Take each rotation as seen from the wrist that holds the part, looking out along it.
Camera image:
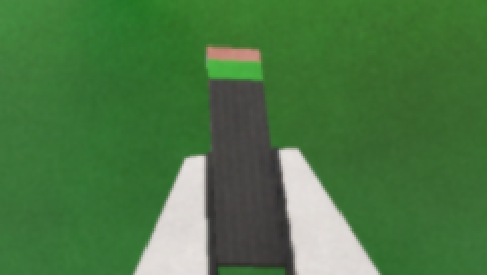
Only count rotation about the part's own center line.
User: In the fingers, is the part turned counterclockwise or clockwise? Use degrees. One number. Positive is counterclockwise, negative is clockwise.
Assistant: -8

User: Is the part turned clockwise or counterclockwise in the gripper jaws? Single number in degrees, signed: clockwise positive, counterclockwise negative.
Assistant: 8
